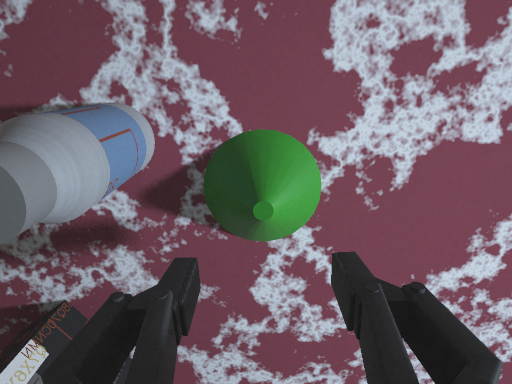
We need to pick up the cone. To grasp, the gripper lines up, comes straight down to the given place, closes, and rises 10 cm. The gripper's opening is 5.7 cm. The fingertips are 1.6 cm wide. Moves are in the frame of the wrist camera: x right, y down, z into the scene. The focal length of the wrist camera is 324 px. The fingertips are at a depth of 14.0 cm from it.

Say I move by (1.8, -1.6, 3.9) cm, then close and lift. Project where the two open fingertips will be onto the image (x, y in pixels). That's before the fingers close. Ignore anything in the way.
(244, 225) and (347, 221)

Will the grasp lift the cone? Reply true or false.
false
